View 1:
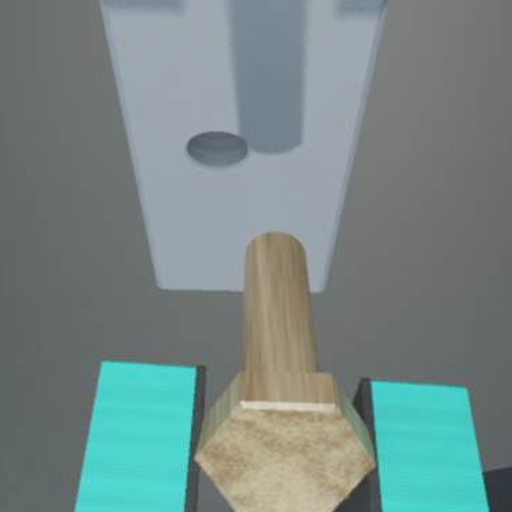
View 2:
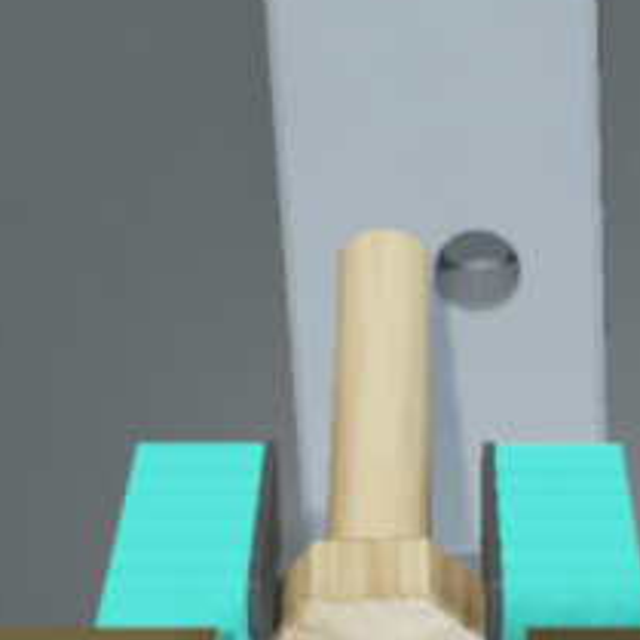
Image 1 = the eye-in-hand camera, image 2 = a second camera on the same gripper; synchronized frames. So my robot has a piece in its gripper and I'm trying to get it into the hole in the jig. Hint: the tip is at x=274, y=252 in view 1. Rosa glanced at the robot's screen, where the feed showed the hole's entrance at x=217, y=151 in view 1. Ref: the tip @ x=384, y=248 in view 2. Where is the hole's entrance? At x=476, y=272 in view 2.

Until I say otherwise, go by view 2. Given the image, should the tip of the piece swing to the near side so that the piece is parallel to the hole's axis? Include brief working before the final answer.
If it were straight, the piece would be seen about 23° from end-on
It's seen about 52° from end-on
Its rear end leans 52 - 23 = 29° to the far side, so its tip points to the near side
=> No
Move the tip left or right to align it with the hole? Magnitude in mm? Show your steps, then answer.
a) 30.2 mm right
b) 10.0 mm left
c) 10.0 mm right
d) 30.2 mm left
Tip at x=384, y=248, hole at x=476, y=272
Gap along the axis ≈ 13.1 mm
Pushed straight in, it lands at x=390, y=202
Its miss has a component of 90.4 px left
Scale that way ≈ 9.05 px/mm
Offset = 90.4 / 9.05 = 10.0 mm
=> c
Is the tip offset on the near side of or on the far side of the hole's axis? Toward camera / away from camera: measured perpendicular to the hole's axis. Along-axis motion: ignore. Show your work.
View 2: tip at x=384, y=248, hole at x=476, y=272
View 1: tip at x=274, y=252, hole at x=217, y=151
Let g be the gap along the axis, d the offset away from view 2's camera, and s the offset to the right in view 2
s ≈ -10.0 mm
In view 2 it looks -2.4 mm out along the axis: 0.39 g + 0.92 d + 0.06 s = -2.4
In view 1 it looks 15.3 mm out along the axis: 0.82 g - 0.58 d - 0.03 s = 15.3
Solving: g = 13.0 mm, d = -7.5 mm
=> Near side
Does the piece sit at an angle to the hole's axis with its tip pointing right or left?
Left
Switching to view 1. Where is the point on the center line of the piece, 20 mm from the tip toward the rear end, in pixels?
x=278, y=334
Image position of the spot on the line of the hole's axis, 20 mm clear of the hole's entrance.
x=212, y=267
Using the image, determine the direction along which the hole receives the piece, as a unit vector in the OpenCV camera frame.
[0.04, -0.84, 0.55]
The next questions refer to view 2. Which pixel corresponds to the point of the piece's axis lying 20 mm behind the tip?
x=381, y=418
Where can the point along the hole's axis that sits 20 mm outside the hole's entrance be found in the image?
x=477, y=352
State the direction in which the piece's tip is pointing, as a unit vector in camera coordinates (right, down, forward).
[0.00, -0.71, 0.71]
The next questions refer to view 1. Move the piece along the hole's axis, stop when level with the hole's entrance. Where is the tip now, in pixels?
x=274, y=182
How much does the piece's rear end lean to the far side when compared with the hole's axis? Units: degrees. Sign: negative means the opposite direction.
-30
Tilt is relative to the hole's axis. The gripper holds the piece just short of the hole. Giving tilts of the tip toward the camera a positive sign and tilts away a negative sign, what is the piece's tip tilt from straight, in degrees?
-30°
